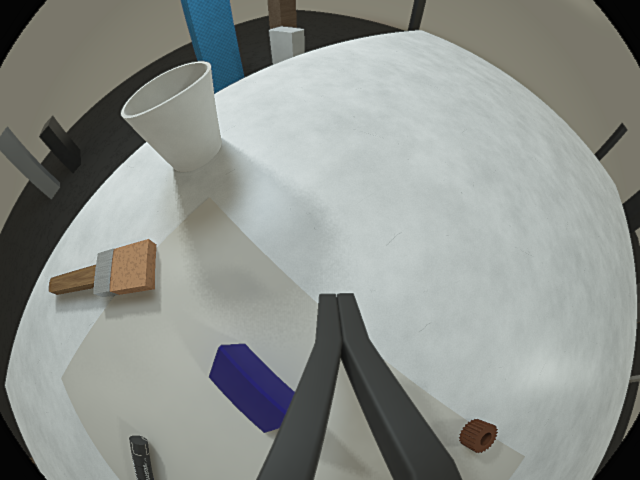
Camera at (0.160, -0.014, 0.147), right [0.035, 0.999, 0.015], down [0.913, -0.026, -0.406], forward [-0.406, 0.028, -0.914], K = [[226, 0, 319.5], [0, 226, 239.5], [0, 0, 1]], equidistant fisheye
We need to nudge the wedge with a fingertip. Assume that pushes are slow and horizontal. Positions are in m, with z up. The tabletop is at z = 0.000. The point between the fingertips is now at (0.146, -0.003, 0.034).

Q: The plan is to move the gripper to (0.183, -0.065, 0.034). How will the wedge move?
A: It slides, and turns counterclockwise by about 45° (seen from above).
